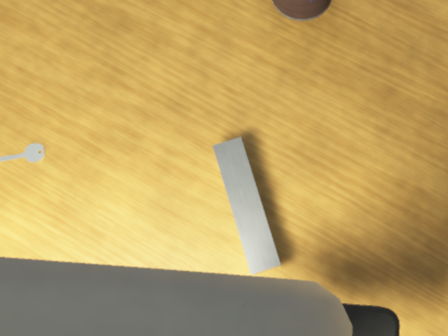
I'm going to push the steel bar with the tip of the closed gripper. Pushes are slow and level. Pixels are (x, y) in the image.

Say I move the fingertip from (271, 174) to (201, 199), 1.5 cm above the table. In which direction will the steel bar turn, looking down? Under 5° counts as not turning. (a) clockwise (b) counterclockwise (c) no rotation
b

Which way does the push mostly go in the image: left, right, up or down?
left
